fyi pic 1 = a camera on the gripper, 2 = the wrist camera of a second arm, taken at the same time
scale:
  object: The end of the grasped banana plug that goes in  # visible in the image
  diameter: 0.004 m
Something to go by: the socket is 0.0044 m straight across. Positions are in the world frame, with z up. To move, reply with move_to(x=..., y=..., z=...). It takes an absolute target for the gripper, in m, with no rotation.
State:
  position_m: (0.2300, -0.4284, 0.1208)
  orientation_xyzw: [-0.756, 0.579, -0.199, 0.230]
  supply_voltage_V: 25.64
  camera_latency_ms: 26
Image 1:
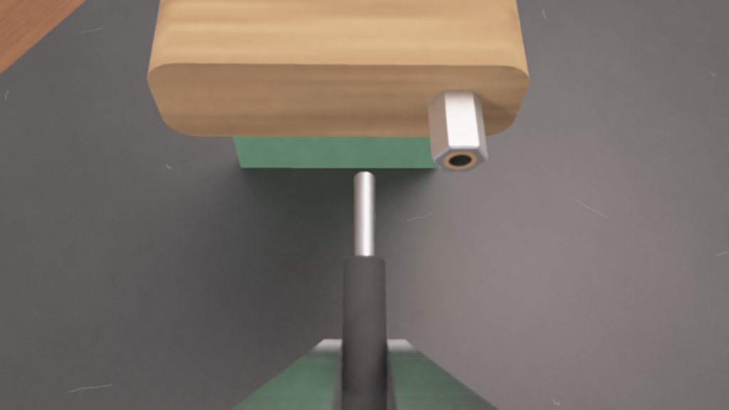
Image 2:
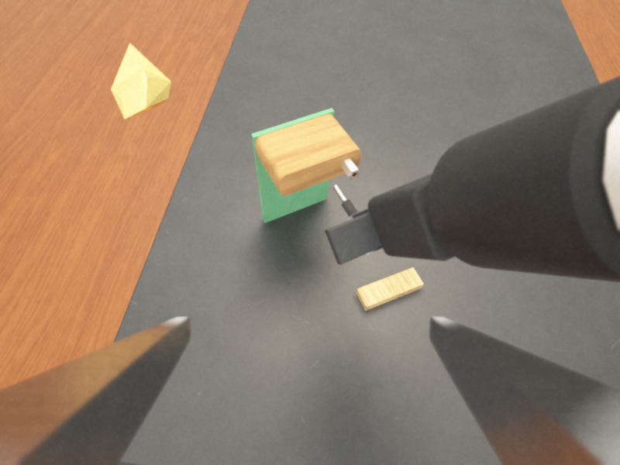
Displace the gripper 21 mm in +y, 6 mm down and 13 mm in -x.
move_to(x=0.2170, y=-0.4074, z=0.1148)
